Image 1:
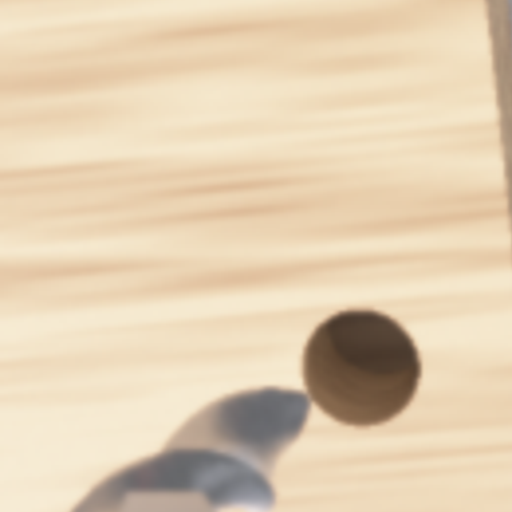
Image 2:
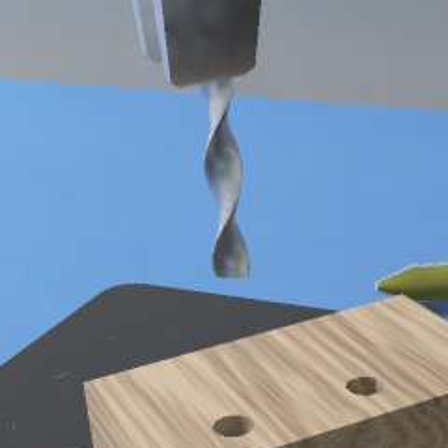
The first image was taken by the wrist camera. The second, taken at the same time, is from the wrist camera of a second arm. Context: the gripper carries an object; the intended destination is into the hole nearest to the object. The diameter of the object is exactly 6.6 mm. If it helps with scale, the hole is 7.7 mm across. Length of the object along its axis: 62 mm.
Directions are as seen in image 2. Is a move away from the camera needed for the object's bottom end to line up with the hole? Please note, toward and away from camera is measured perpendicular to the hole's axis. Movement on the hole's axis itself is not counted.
No

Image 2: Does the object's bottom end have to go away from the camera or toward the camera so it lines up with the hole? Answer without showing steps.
Toward

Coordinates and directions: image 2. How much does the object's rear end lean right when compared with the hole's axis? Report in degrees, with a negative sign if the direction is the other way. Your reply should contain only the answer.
0

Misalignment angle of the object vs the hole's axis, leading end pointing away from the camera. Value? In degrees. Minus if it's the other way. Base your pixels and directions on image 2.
-7

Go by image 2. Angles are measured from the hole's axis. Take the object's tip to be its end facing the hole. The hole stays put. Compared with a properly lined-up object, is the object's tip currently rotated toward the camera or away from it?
The tip is rotated 7° toward the camera.

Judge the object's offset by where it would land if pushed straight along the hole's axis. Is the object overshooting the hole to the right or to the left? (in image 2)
right

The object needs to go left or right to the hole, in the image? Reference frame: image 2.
Left
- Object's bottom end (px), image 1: [266, 434]
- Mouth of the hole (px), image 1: [360, 367]
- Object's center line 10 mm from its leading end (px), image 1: [219, 472]
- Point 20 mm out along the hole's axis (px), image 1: [328, 442]
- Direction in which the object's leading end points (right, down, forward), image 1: [0.24, -0.10, 0.96]
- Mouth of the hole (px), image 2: [233, 425]
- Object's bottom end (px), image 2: [231, 275]
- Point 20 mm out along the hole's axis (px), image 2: [225, 330]
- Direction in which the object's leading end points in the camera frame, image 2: [0.11, 0.93, 0.34]
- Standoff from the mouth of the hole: 28.9 mm
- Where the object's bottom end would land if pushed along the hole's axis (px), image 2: [242, 416]
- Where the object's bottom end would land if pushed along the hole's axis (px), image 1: [321, 327]
